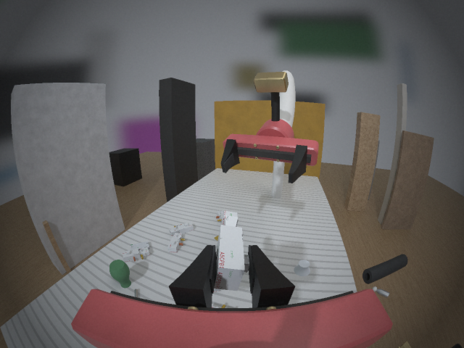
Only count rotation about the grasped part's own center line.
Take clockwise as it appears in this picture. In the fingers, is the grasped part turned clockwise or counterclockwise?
Clockwise

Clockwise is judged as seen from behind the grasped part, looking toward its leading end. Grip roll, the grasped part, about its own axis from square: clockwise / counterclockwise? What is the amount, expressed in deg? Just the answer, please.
Clockwise, 10.1 deg
